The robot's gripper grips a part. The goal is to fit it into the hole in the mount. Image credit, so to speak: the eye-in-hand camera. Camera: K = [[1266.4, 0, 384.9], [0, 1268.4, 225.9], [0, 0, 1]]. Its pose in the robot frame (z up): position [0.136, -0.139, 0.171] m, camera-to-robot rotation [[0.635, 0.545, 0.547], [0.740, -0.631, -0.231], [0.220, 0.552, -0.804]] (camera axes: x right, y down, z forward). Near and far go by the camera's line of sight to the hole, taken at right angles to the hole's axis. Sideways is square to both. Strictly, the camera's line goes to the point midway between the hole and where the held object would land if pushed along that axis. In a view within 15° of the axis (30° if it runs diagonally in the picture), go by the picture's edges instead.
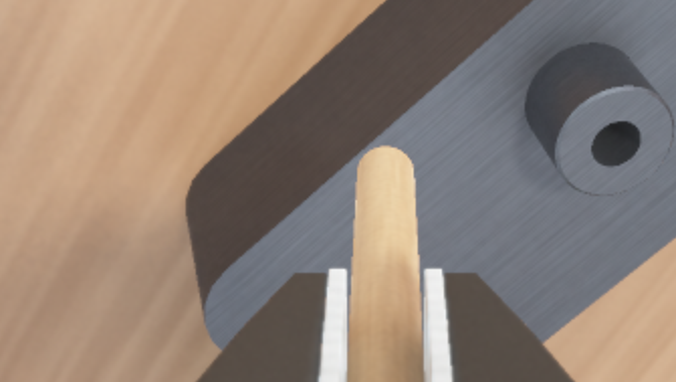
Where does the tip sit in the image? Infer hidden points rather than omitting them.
(385, 173)
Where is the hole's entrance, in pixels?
(616, 144)
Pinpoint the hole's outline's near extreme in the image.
(606, 125)
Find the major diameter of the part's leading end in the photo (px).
57
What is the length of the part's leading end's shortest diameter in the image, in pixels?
52
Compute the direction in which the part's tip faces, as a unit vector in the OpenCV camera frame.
[0.00, -0.42, 0.91]
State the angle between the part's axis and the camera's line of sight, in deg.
22.3
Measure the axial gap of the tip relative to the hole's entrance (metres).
0.0126
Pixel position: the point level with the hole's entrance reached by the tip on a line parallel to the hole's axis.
(360, 115)
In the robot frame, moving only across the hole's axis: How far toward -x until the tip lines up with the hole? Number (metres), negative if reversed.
-0.0265
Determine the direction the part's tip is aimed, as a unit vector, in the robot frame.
[0.27, 0.05, -0.96]
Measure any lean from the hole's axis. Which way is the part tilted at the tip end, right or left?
Right
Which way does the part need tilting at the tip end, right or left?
Left
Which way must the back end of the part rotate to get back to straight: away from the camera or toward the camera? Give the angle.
Away from the camera, 14.7°
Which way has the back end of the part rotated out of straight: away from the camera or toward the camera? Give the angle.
Toward the camera, 14.7°
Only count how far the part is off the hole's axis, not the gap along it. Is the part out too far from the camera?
No
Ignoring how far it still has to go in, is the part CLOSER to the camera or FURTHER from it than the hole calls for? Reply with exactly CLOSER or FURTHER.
CLOSER
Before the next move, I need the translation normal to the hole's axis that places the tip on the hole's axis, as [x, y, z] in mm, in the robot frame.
[26.5, 18.8, 0.0]
